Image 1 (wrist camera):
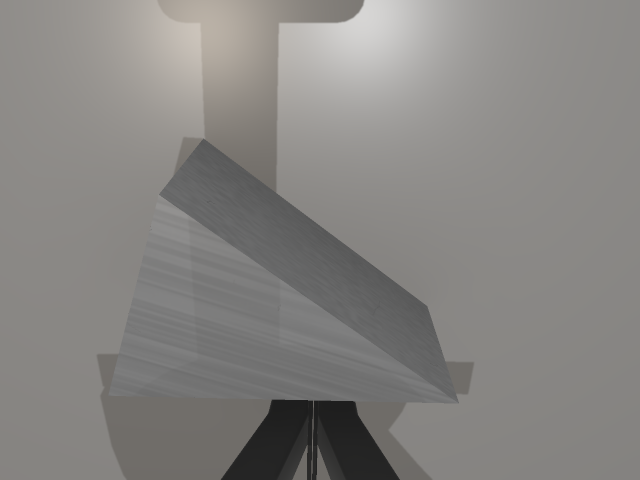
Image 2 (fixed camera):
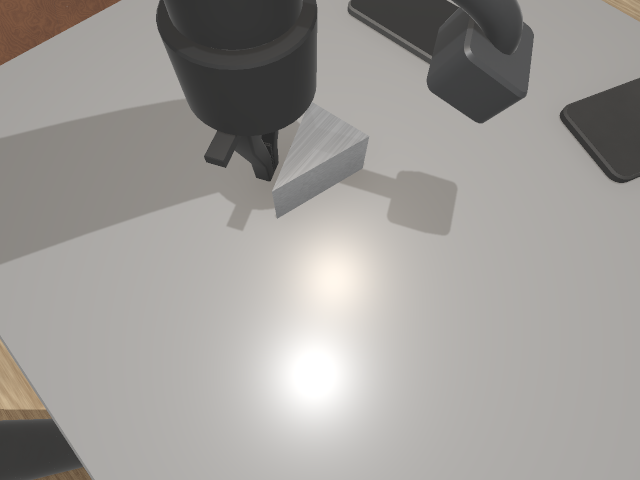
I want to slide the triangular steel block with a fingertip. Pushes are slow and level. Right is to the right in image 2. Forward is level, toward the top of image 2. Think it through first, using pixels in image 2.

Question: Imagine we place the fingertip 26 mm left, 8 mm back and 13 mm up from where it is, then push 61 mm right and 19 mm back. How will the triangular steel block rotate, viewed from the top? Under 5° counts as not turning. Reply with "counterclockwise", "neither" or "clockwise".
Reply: Center of mass: (317, 158)
Path: (227, 167) to (314, 192)
Looking along the push, its line passes 29 mm right of the center of mass.
Pushing on the right turns it counterclockwise.
Answer: counterclockwise
